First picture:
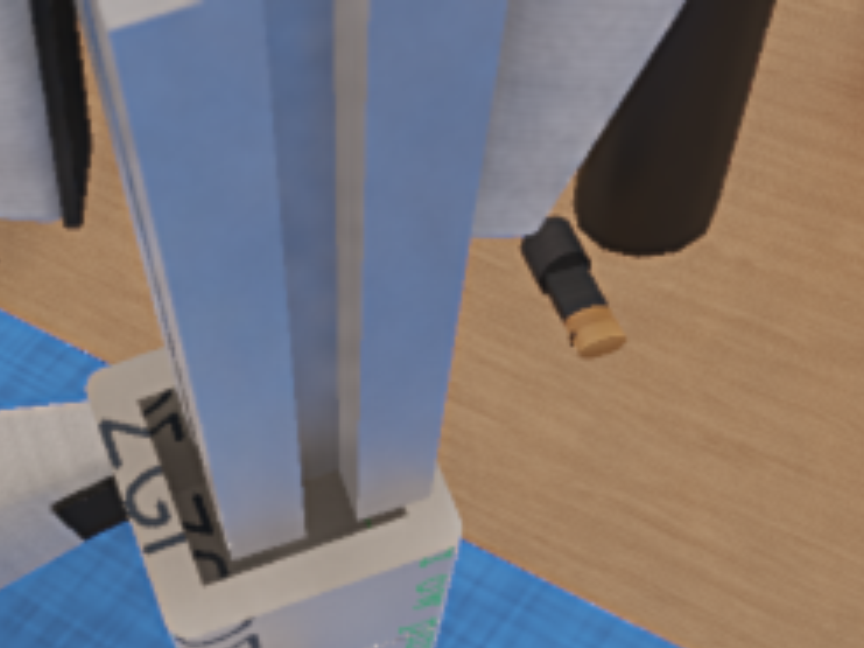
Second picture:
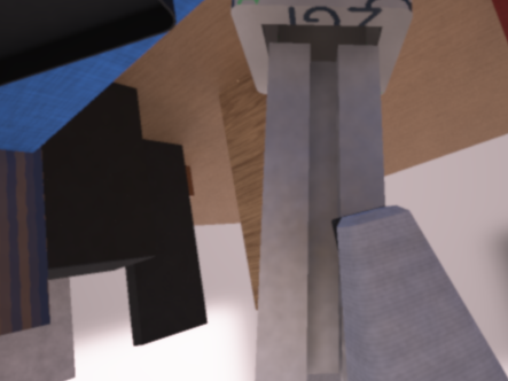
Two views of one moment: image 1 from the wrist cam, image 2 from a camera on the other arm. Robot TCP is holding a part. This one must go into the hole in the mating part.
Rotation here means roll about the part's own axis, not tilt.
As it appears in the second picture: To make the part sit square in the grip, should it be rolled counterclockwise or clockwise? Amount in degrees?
clockwise, 18°
